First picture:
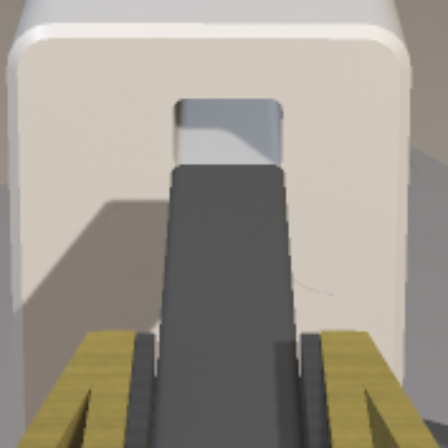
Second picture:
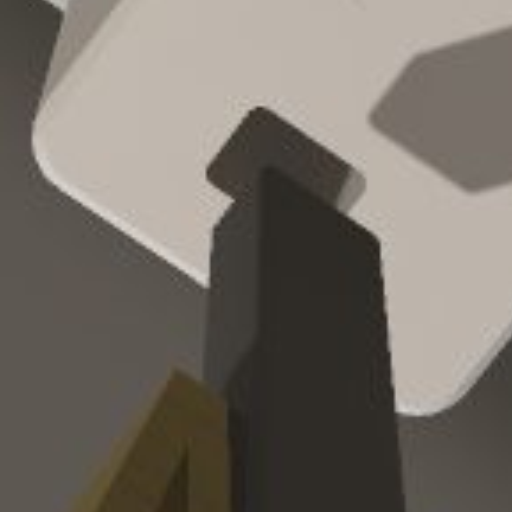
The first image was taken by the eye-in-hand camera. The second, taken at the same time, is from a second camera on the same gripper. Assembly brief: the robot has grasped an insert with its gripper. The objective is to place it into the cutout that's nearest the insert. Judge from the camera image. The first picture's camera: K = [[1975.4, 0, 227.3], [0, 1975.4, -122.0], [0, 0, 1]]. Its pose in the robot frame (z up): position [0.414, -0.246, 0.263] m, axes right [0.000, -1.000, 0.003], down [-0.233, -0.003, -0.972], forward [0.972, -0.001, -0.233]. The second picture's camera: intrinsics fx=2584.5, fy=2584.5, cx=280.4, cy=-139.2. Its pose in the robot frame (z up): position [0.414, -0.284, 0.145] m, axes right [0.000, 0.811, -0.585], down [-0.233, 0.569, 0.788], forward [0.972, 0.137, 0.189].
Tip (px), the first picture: [227, 200]
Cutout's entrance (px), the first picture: [228, 134]
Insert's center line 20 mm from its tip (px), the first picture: [227, 303]
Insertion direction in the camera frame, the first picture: [0.00, -0.23, 0.97]
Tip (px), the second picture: [295, 239]
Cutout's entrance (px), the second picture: [286, 178]
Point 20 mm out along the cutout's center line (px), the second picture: [287, 289]
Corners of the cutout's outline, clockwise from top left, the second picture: [257, 100], [373, 180], [315, 255], [199, 176]
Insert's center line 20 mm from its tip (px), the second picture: [297, 368]
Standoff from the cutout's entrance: 13 mm
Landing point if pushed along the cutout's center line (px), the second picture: [294, 168]
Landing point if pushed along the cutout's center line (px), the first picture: [227, 144]
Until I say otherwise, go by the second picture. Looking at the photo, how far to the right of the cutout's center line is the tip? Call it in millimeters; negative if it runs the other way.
1
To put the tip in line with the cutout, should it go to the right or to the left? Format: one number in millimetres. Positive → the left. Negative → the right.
1
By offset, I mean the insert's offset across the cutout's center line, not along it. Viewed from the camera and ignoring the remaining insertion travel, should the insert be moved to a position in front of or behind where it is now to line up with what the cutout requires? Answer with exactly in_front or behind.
behind
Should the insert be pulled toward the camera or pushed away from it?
pushed
